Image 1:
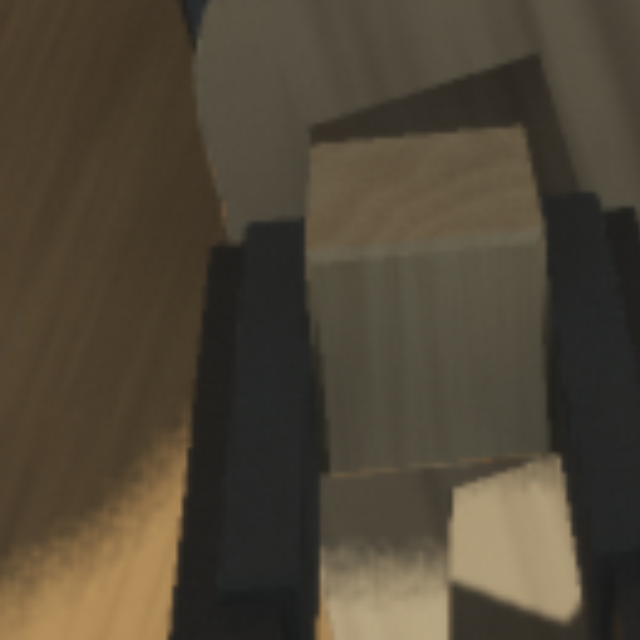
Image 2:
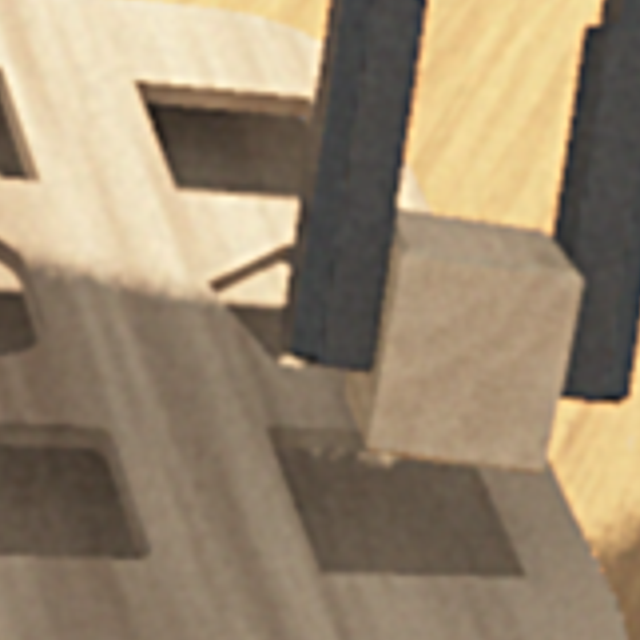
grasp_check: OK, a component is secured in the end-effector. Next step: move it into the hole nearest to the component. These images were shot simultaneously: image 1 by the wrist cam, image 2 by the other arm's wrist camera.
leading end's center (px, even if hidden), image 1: (424, 232)
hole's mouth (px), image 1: (456, 214)
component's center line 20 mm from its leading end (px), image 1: (432, 351)
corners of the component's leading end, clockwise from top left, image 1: (321, 148), (514, 131), (525, 315), (334, 333)
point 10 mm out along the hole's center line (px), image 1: (452, 223)
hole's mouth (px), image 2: (394, 501)
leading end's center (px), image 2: (441, 438)
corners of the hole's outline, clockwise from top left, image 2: (263, 425), (463, 434), (528, 578), (320, 573)
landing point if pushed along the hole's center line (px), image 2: (417, 501)
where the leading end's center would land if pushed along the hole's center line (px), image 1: (429, 223)
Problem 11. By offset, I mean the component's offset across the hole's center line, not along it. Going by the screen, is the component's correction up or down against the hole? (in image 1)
The correction is up on the screen.
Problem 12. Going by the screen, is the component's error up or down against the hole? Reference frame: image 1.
The error is down on the screen.
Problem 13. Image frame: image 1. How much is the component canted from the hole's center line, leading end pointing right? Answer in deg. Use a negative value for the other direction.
-5
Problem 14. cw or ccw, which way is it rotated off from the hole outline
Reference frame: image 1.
cw
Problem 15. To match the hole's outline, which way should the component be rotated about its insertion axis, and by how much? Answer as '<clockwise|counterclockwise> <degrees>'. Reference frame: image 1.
counterclockwise 13
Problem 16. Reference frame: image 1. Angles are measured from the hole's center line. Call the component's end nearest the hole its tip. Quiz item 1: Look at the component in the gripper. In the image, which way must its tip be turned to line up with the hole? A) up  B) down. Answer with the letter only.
B
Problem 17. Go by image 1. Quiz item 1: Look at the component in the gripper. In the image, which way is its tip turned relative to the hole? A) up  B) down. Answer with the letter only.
A
